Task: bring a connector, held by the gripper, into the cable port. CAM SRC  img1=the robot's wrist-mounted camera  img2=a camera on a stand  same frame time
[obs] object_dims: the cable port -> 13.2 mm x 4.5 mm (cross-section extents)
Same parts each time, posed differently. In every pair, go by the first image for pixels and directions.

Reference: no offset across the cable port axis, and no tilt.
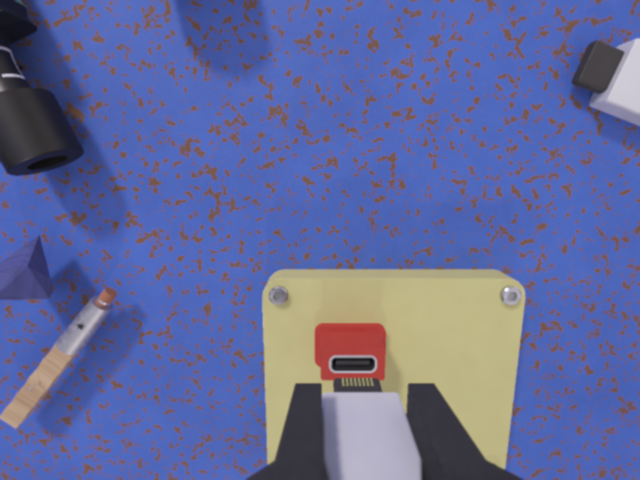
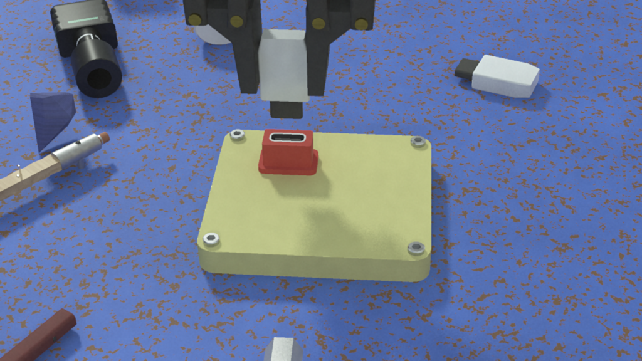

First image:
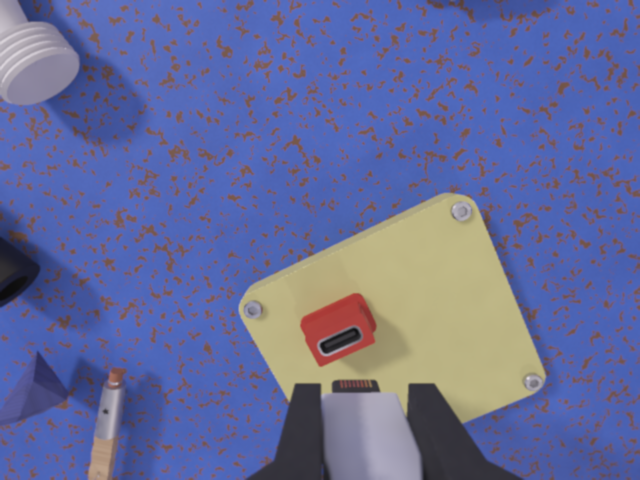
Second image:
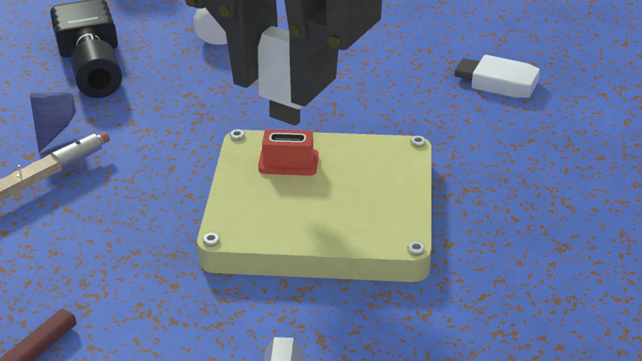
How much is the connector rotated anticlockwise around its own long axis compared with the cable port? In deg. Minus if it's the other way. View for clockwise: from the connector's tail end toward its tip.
-26
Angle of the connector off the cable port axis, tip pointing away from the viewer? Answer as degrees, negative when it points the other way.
2
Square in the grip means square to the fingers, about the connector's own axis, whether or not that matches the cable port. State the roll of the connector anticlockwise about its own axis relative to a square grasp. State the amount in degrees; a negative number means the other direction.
0
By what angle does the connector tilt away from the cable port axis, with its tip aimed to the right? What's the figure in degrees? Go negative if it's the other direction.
-1
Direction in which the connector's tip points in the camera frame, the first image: [-0.02, -0.17, 0.99]
